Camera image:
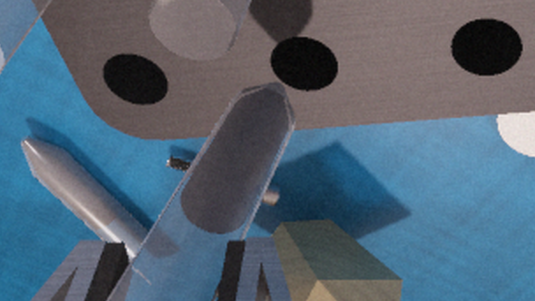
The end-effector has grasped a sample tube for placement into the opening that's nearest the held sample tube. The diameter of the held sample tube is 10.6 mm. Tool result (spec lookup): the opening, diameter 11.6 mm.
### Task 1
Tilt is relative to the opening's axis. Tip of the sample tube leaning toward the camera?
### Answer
No
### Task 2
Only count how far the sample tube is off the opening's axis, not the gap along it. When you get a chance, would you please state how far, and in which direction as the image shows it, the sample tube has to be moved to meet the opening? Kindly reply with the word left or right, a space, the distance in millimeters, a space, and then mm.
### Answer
right 3 mm
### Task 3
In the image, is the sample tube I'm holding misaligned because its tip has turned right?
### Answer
Yes
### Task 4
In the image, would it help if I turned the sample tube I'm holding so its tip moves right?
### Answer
No
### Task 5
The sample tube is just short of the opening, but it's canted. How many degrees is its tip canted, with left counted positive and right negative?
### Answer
-5°
